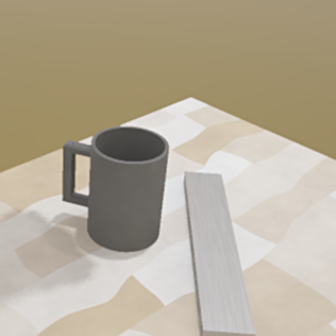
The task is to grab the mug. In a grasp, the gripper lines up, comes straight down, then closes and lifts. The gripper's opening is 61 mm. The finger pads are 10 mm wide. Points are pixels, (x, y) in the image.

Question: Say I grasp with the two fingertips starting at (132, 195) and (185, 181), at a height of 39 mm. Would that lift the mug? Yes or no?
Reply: Yes
